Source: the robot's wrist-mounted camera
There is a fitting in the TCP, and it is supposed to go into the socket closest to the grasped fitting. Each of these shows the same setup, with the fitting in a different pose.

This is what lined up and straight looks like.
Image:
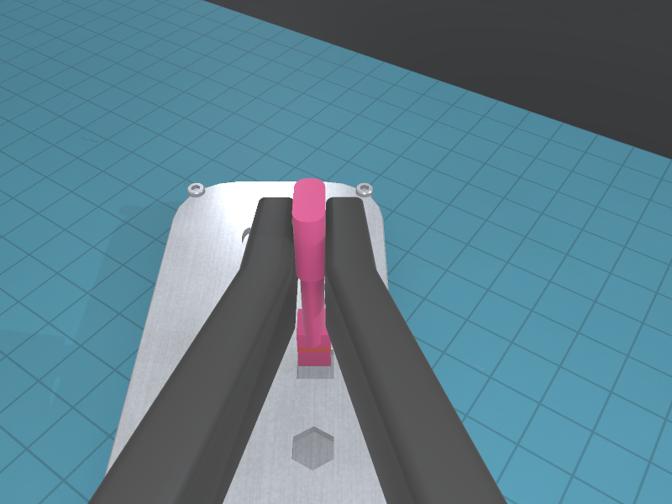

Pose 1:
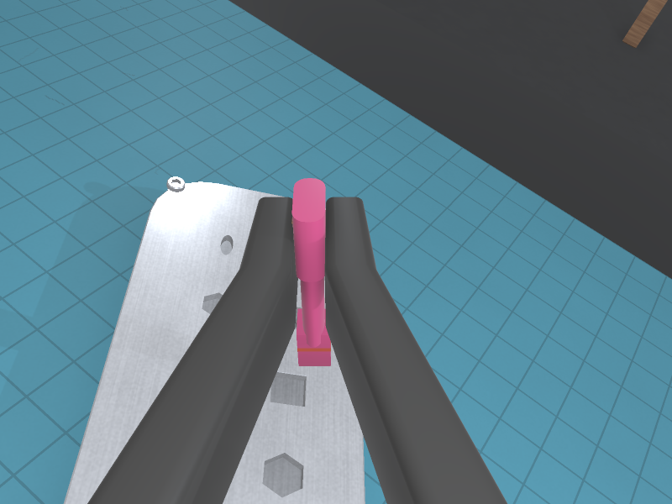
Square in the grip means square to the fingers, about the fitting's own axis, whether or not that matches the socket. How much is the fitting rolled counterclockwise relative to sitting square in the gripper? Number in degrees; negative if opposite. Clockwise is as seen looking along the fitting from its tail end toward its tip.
0
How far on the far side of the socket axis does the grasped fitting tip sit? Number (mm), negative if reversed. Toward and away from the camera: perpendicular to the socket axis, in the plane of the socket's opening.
4
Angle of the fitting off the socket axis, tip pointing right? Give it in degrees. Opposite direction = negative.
15

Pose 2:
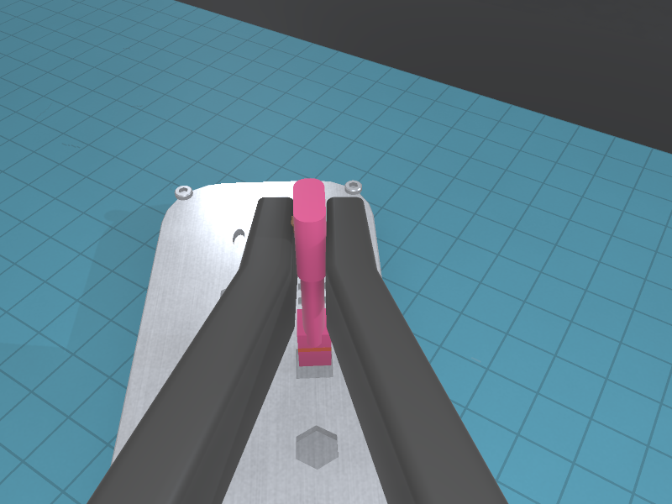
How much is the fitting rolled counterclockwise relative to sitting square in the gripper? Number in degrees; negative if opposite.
3
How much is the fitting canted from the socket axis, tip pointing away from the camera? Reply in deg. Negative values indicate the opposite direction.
0
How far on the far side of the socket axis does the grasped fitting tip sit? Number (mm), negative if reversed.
0
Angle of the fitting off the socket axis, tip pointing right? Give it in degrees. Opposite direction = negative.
0

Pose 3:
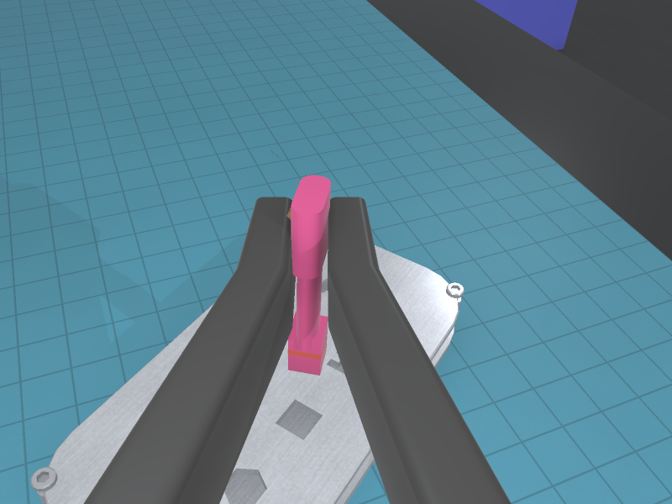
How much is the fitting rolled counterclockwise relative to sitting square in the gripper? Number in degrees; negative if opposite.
-10
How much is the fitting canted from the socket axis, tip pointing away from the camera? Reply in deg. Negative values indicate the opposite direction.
0
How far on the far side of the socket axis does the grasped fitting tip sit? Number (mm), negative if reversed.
2
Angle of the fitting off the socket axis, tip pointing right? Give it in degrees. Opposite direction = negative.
0

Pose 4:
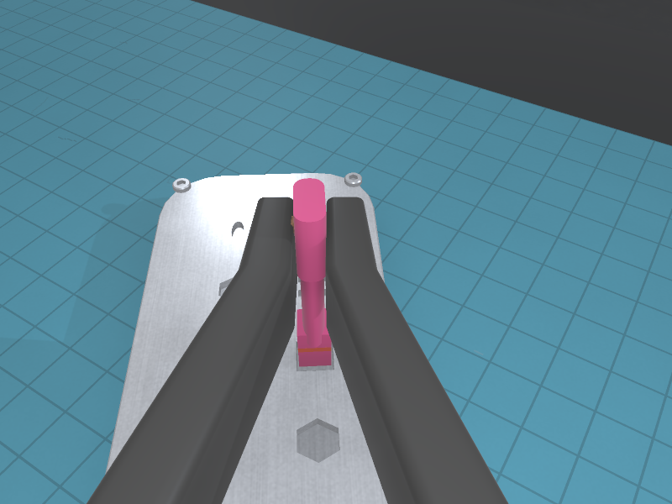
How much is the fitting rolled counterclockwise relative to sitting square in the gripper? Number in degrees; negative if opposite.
3
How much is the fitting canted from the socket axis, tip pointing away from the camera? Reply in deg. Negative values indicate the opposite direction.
0
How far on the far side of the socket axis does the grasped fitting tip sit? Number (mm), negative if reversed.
0
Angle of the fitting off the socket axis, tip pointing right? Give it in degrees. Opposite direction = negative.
0
